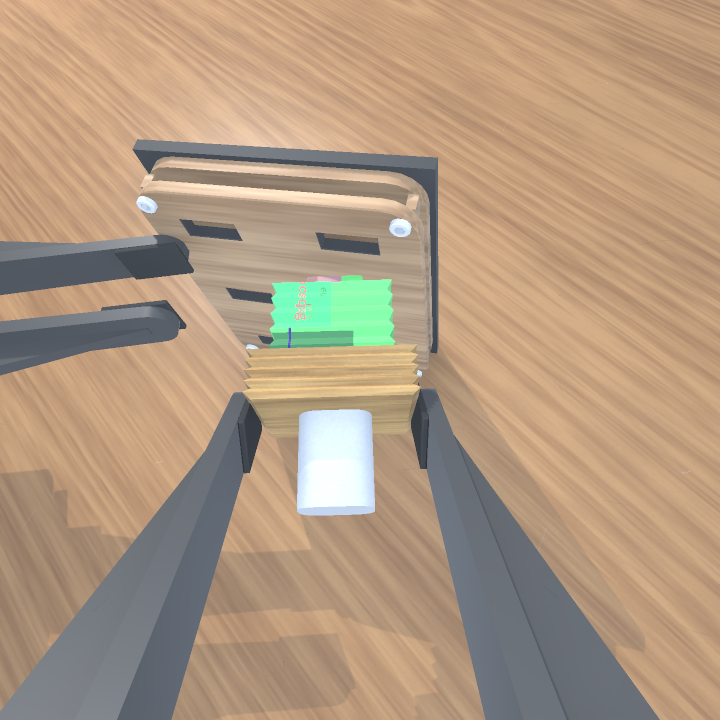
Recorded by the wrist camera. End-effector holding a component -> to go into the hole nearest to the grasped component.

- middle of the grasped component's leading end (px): (335, 281)
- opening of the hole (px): (348, 244)
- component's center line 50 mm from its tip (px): (336, 446)
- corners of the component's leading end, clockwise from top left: (307, 276), (361, 275), (361, 285), (309, 286)
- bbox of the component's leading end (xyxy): [307, 275, 361, 286]
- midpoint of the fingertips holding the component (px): (336, 405)
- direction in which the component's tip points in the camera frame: [-0.03, -0.91, 0.41]
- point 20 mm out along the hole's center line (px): (332, 300)
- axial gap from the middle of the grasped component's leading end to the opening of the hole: 12.4 mm
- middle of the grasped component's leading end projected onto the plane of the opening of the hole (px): (344, 247)
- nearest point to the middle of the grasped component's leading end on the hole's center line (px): (338, 278)

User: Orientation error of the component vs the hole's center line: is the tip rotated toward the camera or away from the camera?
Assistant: away

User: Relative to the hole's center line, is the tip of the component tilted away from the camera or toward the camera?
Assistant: away

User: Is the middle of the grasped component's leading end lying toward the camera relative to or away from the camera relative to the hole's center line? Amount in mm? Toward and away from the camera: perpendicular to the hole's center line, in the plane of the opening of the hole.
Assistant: away, 2.1 mm

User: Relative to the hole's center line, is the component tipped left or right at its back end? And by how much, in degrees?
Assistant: right, 14°

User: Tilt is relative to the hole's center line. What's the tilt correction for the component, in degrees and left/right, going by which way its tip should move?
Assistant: 14° right

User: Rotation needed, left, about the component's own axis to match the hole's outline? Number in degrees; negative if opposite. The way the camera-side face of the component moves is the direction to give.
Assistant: 7

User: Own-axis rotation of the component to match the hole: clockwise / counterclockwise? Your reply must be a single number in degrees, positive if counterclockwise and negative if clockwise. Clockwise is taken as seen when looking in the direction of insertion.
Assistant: 7

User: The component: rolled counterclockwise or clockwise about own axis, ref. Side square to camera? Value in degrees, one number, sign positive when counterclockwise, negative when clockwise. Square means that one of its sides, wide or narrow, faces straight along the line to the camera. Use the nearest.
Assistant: 3
